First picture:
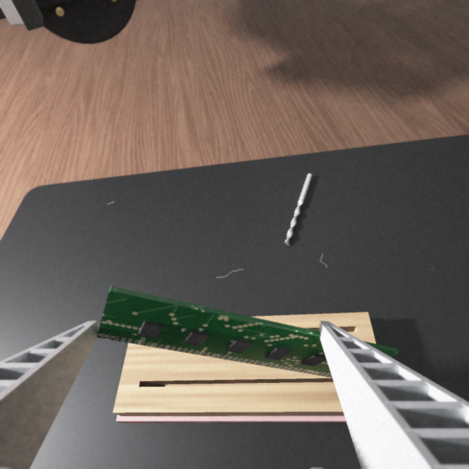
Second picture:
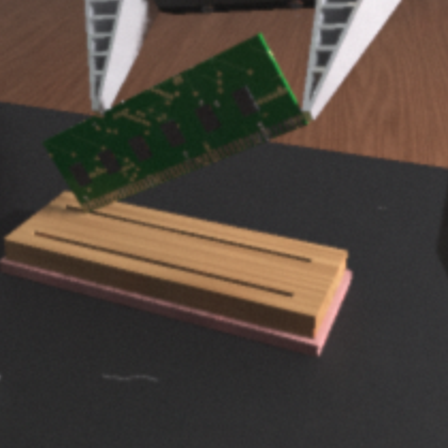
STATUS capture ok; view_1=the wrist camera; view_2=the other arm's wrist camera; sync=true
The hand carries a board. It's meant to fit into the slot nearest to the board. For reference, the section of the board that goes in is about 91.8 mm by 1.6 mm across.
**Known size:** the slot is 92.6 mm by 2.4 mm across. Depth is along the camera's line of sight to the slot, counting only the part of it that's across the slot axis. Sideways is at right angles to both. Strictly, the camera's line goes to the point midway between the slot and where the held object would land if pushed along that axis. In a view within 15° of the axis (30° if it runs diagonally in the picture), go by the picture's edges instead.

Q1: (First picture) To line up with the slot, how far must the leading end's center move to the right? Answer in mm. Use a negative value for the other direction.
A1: 2.2
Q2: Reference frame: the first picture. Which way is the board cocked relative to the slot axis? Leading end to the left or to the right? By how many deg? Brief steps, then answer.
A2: Leading end at (233, 358)
30 mm back along its center line: (274, 324)
If it were straight, that would be at (218, 324)
The difference has a component of 51.9 px to the right
At about 3.53 px/mm, that's 51.9 / 3.53 = 14.7 mm
Its top leans asin(14.7 / 30) = 29° that way, so its leading end points to the left
Answer: 29° left
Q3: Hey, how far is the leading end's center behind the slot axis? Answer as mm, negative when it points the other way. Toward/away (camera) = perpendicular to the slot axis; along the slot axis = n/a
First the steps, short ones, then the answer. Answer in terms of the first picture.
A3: The first picture: leading end at (233, 358), slot at (249, 382)
The second picture: leading end at (186, 173), slot at (179, 231)
Let g be the gap along the axis, d the offset away from the first picture's camera, and s the offset to the right in the first picture
s ≈ -2.2 mm
In the first picture it looks 9.0 mm out along the axis: 0.26 g + 0.96 d + 0.03 s = 9.0
In the second picture it looks 19.1 mm out along the axis: 0.87 g - 0.5 d + 0.01 s = 19.1
Solving: g = 23.7 mm, d = 3.0 mm
Answer: 3.0
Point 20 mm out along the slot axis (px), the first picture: (243, 367)
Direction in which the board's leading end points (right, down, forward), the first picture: [-0.40, 0.60, 0.70]
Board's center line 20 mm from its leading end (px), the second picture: (155, 120)
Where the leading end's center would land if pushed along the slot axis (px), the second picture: (186, 236)
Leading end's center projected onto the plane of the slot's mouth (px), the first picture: (241, 377)
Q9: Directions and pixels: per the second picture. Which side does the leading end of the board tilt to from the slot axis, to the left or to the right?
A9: Right
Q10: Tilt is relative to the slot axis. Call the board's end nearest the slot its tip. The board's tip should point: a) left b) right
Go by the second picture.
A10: a
